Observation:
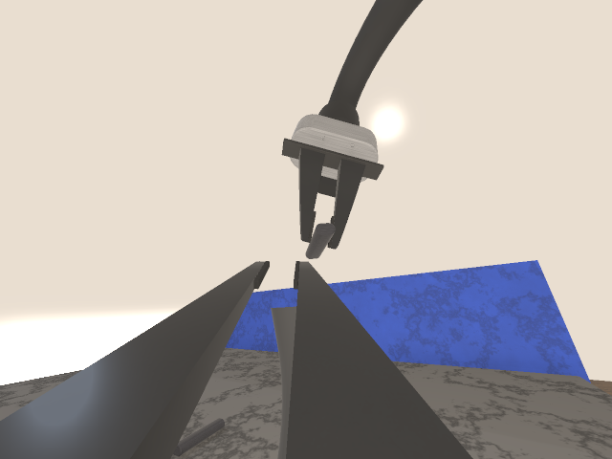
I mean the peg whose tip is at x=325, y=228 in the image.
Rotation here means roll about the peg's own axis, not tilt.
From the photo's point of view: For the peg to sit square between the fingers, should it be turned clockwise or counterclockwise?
clockwise

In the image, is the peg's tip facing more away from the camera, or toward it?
toward
